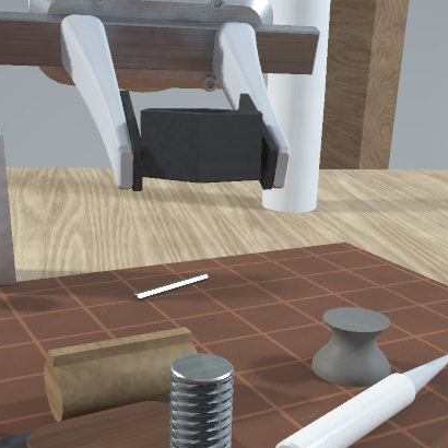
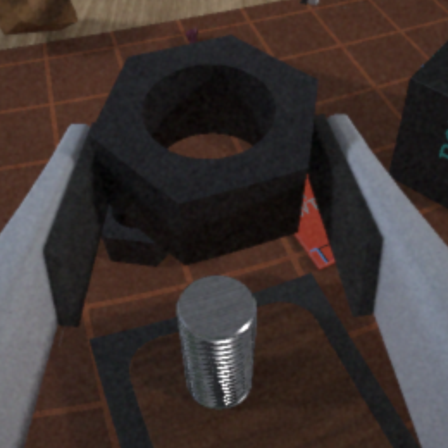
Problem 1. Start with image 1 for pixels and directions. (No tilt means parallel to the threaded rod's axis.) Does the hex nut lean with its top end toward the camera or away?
away

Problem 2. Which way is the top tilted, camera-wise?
Away from the camera.

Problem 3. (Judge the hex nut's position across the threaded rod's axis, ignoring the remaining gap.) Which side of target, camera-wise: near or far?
Far.

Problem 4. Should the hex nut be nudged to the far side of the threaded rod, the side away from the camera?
No

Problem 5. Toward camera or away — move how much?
5.3 mm toward the camera.

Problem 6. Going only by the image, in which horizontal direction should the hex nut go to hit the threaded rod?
Rightward
